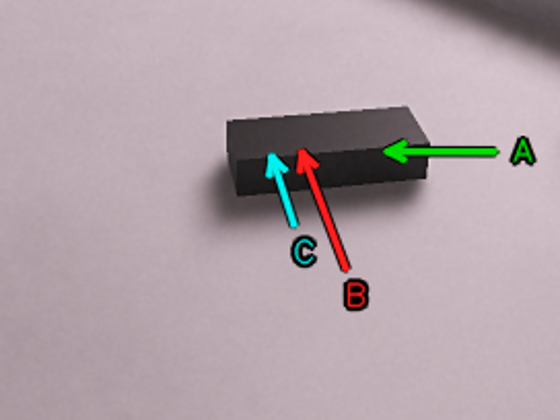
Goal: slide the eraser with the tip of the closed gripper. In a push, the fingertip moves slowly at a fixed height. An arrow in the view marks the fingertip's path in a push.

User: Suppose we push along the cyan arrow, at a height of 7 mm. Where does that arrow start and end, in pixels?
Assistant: From (294, 224) to (272, 156)

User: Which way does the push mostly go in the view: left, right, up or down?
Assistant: up

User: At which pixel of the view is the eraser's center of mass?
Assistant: (326, 149)

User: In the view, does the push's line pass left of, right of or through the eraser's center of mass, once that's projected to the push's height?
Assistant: Left of it

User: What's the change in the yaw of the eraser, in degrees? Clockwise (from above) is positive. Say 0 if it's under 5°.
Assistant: 39
